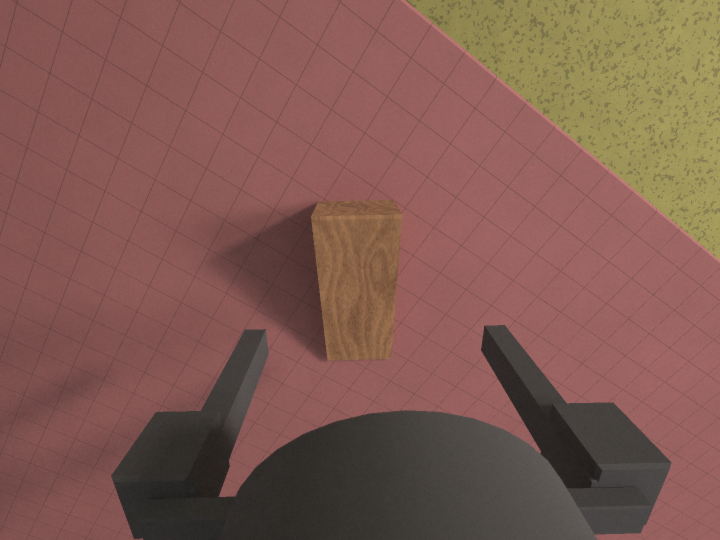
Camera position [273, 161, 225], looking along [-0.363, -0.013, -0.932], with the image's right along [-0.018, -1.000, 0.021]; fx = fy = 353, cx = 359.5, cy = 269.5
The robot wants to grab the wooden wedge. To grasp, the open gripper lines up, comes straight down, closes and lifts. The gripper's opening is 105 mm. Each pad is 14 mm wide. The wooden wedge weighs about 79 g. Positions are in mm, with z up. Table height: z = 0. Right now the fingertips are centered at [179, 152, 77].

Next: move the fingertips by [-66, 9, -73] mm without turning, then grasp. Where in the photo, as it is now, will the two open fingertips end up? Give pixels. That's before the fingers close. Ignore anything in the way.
[287, 363] and [427, 360]

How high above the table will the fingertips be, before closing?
3 mm

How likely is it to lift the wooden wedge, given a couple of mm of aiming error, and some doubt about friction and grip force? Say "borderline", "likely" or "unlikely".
borderline

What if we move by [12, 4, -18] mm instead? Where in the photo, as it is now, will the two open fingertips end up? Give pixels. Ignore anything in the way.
[264, 303] and [464, 300]

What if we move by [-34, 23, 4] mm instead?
[228, 403] and [434, 399]

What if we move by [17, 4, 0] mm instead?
[255, 311] and [478, 307]

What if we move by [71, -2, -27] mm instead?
[267, 184] and [483, 182]
